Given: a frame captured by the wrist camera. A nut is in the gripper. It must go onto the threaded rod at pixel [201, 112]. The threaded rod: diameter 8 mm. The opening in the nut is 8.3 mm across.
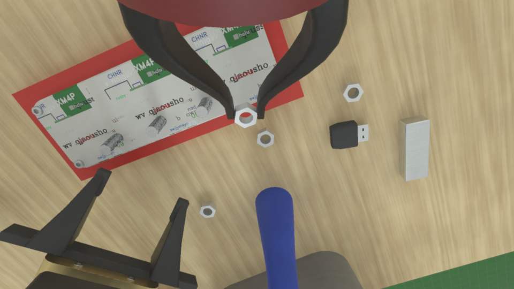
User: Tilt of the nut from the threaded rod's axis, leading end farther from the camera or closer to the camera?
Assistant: Closer
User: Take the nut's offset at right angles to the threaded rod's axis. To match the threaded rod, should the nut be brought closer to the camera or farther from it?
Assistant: Farther
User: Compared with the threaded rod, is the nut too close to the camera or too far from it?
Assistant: Too close
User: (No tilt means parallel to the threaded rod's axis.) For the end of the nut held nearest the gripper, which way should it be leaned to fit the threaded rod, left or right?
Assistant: left
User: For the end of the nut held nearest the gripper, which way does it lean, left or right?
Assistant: right
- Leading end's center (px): (245, 111)
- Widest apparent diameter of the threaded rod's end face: 13 px
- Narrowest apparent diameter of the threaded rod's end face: 11 px
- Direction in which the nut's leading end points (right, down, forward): [-0.10, -0.63, 0.77]
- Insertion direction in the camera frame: [-0.01, -0.44, 0.90]
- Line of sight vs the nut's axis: 32.4 degrees
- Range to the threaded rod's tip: 17.4 cm
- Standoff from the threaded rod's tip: 2 mm
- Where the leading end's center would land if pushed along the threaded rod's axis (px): (245, 110)
